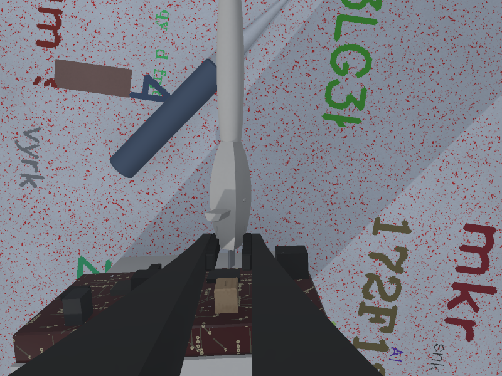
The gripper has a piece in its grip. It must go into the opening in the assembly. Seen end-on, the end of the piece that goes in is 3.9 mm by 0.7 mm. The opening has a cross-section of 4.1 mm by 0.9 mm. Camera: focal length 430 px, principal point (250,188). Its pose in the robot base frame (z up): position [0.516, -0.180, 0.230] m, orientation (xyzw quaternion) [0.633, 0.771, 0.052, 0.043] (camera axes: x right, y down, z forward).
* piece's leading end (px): (231,266)
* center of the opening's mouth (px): (226,283)
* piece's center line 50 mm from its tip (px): (230,90)
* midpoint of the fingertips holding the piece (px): (232,239)
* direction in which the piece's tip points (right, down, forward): [0.00, 0.99, 0.14]
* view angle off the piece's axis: 71.7°
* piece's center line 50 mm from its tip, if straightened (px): (222,91)
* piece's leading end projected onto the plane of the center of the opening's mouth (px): (232,277)
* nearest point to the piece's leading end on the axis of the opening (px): (225,271)
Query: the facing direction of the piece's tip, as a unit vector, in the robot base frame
[0.98, 0.19, 0.00]
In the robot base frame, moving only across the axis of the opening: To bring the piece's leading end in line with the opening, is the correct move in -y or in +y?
-y
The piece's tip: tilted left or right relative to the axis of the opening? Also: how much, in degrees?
left, 2.4°
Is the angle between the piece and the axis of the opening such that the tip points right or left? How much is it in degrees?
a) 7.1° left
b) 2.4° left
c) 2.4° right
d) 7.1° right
b
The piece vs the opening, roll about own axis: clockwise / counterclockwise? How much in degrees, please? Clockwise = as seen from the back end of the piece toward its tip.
Unclear from this view: somewhere between 29.0° clockwise and 6.0° counterclockwise. A closer look or another angle would help.
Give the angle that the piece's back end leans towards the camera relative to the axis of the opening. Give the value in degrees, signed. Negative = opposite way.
+0.4
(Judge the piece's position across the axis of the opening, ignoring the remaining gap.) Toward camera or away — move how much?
4.2 mm toward the camera.
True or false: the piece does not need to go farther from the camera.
True
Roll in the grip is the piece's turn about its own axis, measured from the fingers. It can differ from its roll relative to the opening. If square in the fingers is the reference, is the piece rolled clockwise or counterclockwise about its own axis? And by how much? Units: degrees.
Can't tell exactly from this view: somewhere between 43.0° clockwise and 8.0° clockwise. I'd look again from closer, or from another side.
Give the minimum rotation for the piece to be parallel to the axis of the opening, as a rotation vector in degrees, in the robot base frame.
[0, 0, 2]
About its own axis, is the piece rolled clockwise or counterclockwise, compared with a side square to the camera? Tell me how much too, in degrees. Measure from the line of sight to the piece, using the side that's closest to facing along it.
Can't tell exactly from this view: somewhere between 35.0° clockwise and 0.0°. I'd look again from closer, or from another side.
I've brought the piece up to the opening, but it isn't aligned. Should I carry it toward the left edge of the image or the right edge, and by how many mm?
The left edge, 1.8 mm
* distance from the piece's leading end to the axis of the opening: 4.5 mm
